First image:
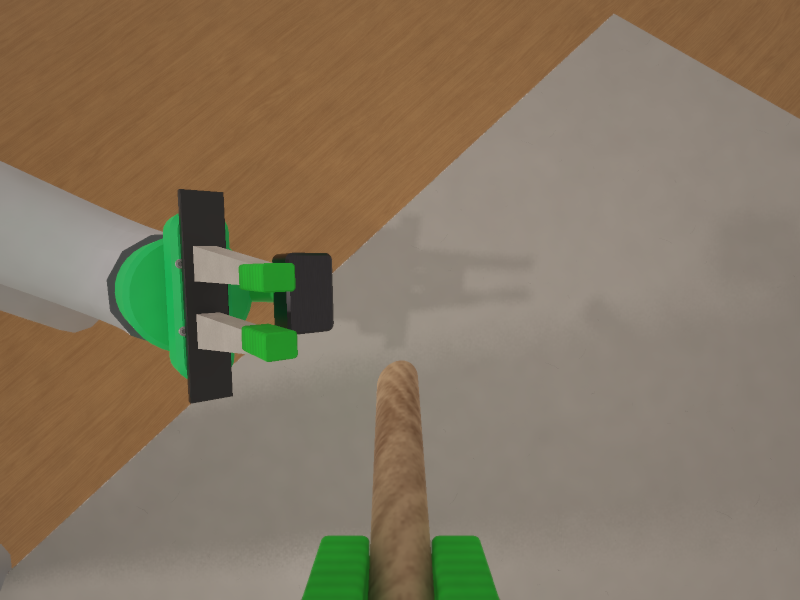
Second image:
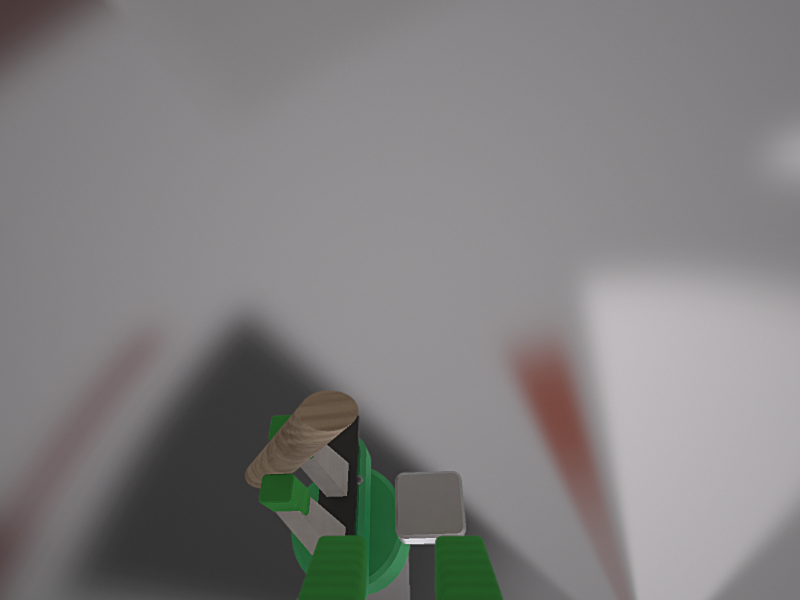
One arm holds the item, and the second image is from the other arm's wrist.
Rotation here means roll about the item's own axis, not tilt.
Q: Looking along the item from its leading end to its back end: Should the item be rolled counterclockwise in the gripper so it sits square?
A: no
